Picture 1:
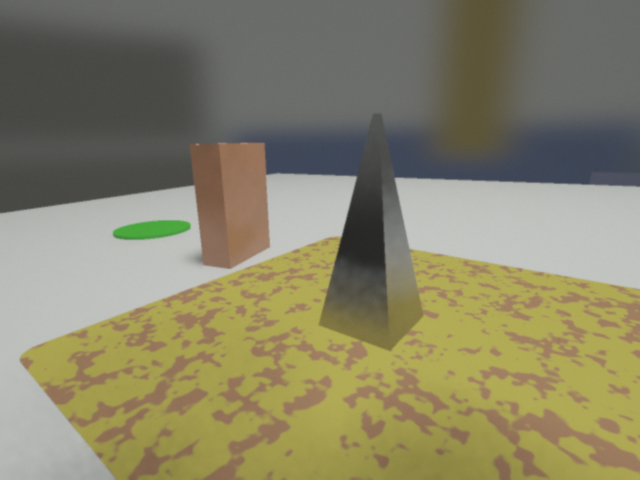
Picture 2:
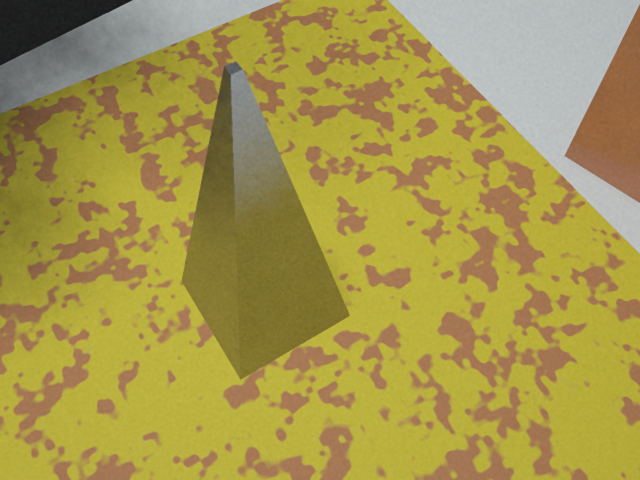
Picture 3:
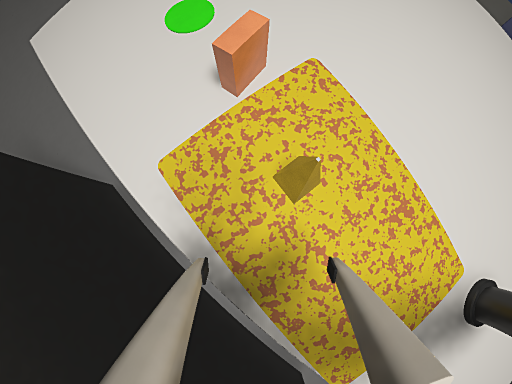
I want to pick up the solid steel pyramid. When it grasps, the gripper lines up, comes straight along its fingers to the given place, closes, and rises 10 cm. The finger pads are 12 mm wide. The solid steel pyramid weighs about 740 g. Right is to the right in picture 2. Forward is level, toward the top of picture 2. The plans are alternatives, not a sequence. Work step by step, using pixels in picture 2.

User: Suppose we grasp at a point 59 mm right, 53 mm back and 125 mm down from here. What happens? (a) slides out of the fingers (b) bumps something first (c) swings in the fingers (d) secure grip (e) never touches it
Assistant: Open fingertips: (172, 367) and (220, 152)
Their height above the table: 33 mm
Way in: clear.
The fingers overlap it by 13 mm from their tips.
They meet a corner or a slope.
That's too steep for friction to hold.
Answer: a

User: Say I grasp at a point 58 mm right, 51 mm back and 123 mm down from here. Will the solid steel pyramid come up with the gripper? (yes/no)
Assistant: Open fingertips: (166, 359) and (215, 145)
Their height above the table: 35 mm
Way in: clear.
The fingers overlap it by 9 mm from their tips.
They meet a corner or a slope.
That's too steep for friction to hold.
Answer: no
